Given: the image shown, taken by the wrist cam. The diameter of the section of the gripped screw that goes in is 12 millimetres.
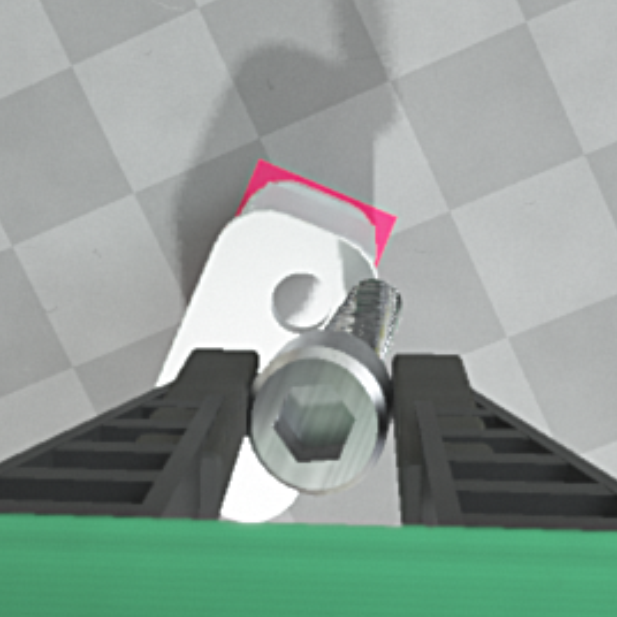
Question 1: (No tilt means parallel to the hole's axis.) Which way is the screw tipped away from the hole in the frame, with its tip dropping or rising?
dropping
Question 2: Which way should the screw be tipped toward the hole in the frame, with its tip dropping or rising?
rising
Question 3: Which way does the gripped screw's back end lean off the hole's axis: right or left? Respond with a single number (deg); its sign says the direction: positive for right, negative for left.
-7
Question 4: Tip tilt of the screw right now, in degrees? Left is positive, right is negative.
-7°
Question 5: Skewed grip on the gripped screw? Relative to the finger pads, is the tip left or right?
right
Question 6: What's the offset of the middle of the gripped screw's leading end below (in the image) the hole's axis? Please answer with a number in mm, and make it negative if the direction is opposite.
0.3
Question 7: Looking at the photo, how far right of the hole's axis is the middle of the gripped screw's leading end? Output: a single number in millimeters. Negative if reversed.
15.2
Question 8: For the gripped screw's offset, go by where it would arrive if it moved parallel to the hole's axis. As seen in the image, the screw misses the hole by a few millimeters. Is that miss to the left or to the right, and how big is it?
To the right, 15.2 mm
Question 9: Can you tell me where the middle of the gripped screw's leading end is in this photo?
(374, 306)
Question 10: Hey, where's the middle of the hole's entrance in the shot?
(301, 303)
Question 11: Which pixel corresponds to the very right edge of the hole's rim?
(331, 303)
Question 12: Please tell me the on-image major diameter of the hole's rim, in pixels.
62 px
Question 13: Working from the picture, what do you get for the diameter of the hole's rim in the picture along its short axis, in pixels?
61 px
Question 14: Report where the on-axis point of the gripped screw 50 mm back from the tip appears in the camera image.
(340, 372)
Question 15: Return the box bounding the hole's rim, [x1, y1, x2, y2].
[270, 272, 331, 334]
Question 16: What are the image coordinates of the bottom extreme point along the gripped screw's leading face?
(374, 334)
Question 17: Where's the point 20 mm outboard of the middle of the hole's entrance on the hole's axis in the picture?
(293, 331)
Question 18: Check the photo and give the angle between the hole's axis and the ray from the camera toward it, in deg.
15 degrees
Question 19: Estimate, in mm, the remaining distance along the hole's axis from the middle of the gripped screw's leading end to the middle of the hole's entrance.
Hard to tell when looking along the axis: roughly 0 to 18 mm. A side view would help.
